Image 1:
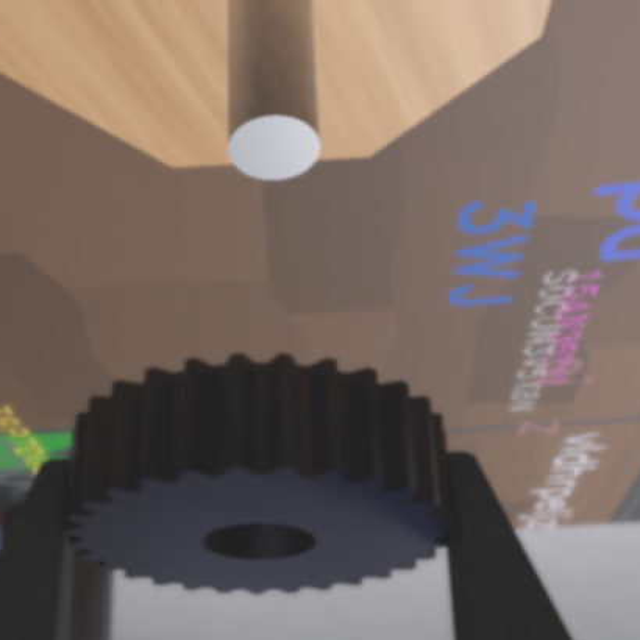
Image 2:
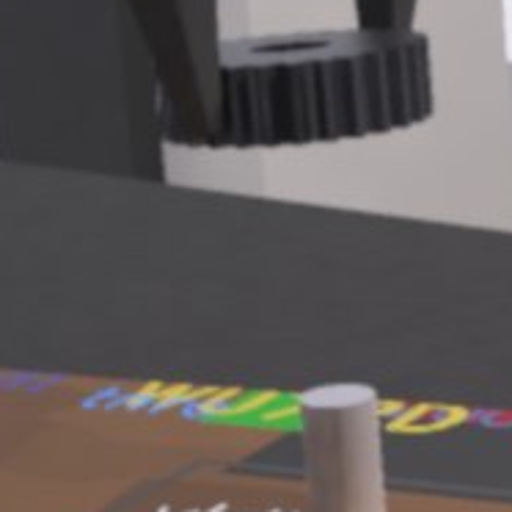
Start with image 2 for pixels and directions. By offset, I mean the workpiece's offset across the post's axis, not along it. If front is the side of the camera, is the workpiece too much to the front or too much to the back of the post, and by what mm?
Too much to the front, 1 mm.
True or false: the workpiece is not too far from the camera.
True
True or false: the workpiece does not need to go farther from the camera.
False
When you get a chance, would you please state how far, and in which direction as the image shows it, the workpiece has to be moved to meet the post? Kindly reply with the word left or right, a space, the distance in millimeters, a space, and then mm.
right 2 mm
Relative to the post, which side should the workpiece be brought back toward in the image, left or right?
Right
